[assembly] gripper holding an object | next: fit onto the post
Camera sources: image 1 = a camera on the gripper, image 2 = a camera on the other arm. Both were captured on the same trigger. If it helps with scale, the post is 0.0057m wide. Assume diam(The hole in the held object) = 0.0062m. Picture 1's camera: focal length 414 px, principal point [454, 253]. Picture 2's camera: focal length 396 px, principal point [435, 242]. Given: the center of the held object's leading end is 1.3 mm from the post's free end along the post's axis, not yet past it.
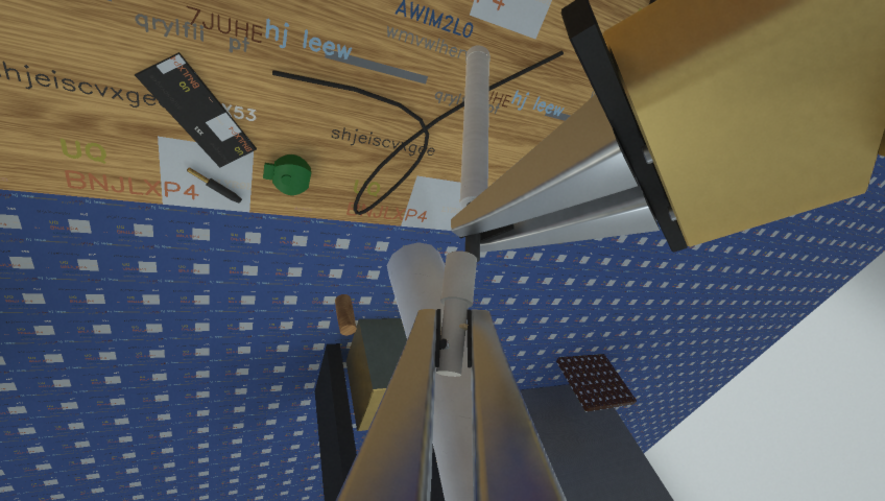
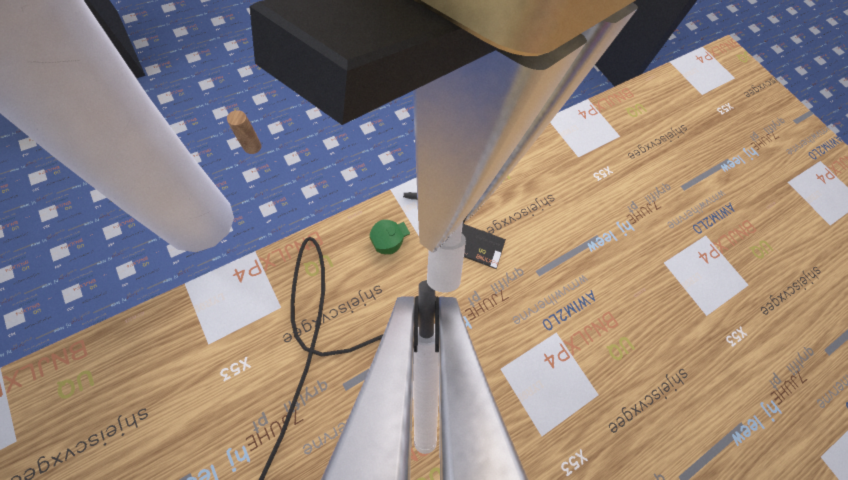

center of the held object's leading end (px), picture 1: [461, 257]
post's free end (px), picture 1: [472, 259]
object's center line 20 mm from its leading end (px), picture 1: [455, 310]
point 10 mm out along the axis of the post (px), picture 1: [471, 284]
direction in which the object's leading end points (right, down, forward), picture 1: [0.11, -0.89, 0.45]
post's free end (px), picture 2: [426, 286]
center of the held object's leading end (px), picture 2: [443, 281]
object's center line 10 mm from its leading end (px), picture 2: [445, 257]
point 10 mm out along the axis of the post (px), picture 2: [427, 263]
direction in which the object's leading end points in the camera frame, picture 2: [-0.06, 0.81, 0.59]
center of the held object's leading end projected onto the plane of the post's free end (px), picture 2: [443, 284]
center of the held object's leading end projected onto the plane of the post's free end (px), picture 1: [461, 254]
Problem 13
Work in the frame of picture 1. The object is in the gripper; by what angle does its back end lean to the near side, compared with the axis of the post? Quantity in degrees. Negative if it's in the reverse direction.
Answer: +0.2
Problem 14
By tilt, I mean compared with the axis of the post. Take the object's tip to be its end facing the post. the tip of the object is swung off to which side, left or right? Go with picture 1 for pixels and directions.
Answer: right
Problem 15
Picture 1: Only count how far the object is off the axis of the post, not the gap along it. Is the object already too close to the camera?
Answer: Yes
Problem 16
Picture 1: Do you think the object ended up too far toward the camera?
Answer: Yes
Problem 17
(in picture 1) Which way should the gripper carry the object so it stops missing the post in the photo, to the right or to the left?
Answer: It should carry it to the right.
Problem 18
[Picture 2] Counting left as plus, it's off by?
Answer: -5.4 mm
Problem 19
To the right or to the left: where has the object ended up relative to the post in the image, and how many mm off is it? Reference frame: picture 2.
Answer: To the right, 5.4 mm
